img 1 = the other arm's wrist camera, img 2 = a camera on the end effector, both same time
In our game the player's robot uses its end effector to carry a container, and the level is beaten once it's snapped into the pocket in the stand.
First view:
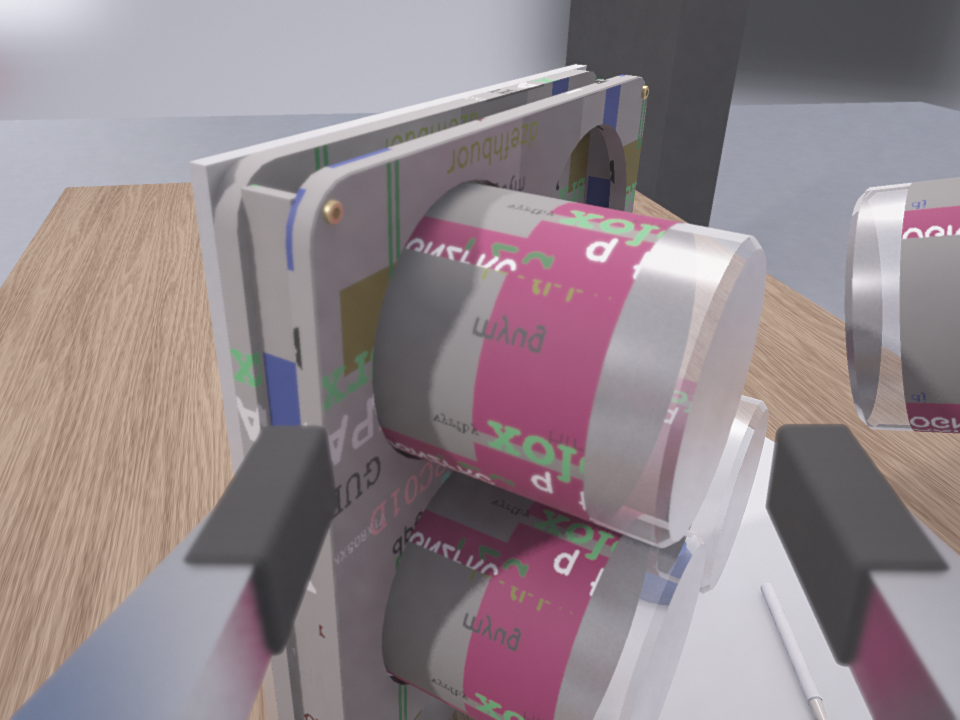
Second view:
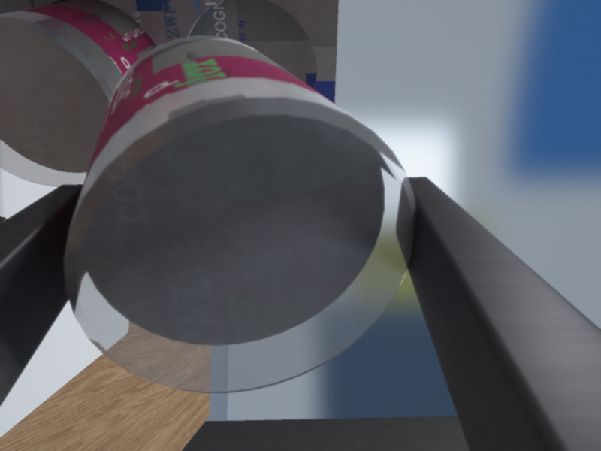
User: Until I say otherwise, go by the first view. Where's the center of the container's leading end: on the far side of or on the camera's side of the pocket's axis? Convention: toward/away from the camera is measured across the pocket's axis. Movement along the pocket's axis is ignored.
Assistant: far side

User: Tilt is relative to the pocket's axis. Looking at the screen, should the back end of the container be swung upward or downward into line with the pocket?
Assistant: downward

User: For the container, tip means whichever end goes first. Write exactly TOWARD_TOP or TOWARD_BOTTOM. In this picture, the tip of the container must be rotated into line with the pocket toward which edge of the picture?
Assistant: TOWARD_TOP

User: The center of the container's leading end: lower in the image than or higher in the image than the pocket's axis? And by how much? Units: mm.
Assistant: 3.9 mm lower

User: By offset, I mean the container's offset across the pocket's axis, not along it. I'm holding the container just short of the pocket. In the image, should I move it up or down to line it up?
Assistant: up

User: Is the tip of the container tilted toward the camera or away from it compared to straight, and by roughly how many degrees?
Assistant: Away from the camera, 8°
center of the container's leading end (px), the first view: [865, 309]
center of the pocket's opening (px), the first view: [585, 236]
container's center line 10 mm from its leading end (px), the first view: [907, 308]
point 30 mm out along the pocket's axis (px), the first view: [680, 256]
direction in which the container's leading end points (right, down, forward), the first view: [-0.82, 0.00, 0.58]
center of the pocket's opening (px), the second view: [250, 72]
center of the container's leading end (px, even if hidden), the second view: [212, 139]
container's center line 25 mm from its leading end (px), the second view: [223, 167]
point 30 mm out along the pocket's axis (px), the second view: [243, 89]
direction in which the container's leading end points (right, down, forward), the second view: [-0.32, -0.51, 0.80]
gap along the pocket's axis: 81.2 mm
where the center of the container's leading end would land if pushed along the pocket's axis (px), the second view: [240, 79]
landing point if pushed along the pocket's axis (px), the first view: [587, 249]
